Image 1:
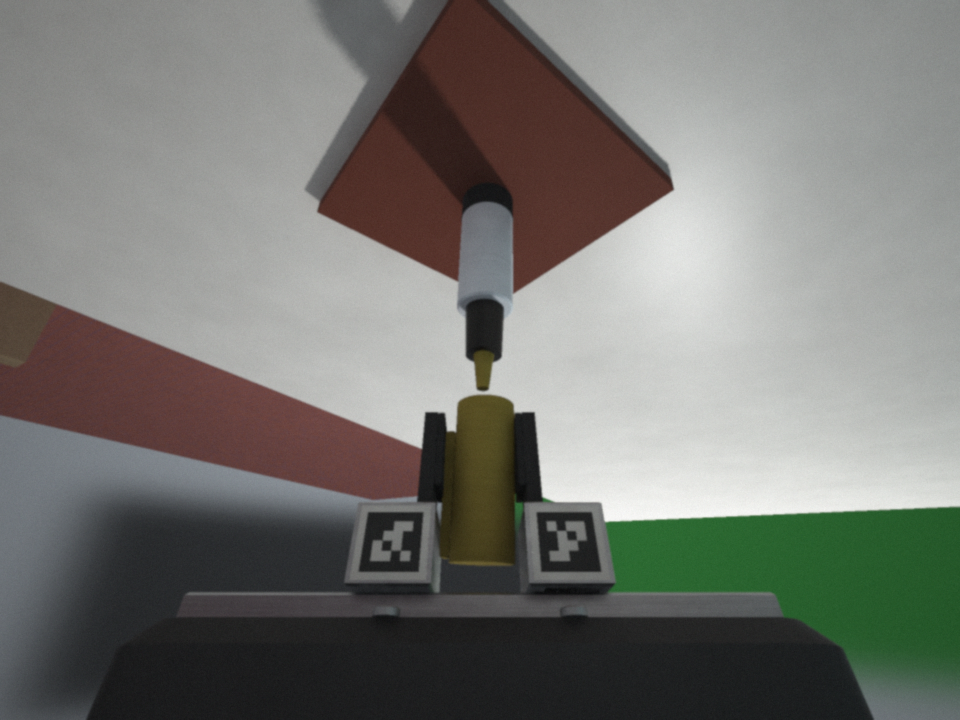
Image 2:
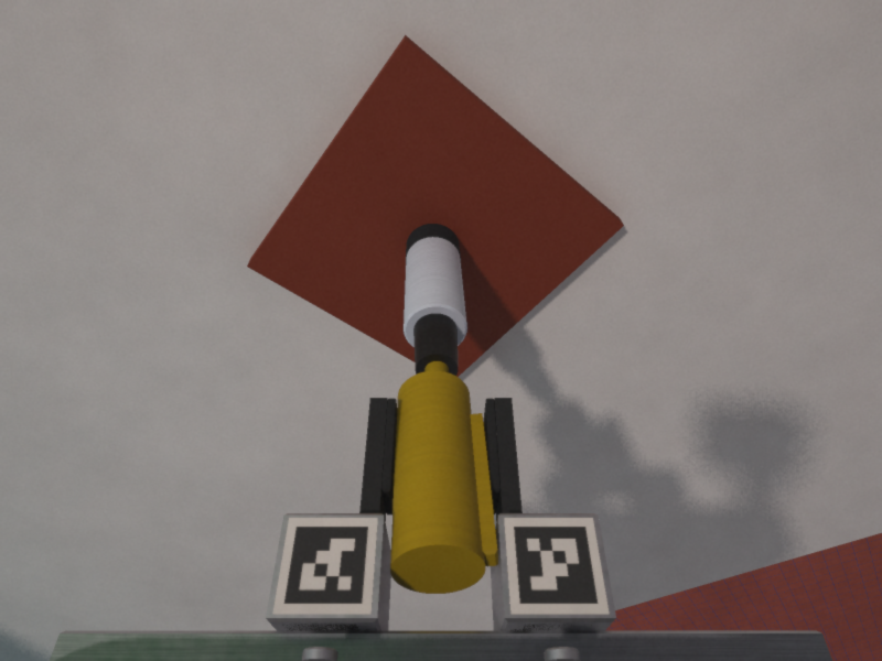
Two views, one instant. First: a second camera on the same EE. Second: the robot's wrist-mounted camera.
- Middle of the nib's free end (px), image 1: x=482, y=388
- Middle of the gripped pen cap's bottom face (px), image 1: x=485, y=405
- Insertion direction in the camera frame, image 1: [0.03, -0.89, 0.45]
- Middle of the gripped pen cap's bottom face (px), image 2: x=433, y=396
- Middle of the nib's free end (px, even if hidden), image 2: x=437, y=400
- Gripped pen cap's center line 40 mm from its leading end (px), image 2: x=438, y=568
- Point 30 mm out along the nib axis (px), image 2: x=441, y=513
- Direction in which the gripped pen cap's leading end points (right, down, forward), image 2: [-0.03, -0.63, 0.78]
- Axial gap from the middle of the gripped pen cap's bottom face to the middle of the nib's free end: 3.0 mm
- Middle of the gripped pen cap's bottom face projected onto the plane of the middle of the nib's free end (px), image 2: x=433, y=386
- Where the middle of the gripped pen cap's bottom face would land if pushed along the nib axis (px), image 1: x=485, y=395

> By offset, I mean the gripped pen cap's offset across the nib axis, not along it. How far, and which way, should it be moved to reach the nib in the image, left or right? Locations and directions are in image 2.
0.9 mm right

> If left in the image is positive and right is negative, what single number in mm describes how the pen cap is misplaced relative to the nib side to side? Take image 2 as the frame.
+0.9 mm

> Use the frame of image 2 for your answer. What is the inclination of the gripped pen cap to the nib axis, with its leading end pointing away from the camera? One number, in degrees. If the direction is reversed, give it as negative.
-1

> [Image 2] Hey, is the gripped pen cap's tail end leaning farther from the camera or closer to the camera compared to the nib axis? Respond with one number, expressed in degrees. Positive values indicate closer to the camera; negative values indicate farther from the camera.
-1

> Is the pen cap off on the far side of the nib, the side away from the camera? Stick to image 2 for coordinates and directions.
No

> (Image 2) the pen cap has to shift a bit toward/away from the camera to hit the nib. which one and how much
away, 4.4 mm

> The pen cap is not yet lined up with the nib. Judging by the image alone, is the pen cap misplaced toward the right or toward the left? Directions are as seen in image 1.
Toward the right
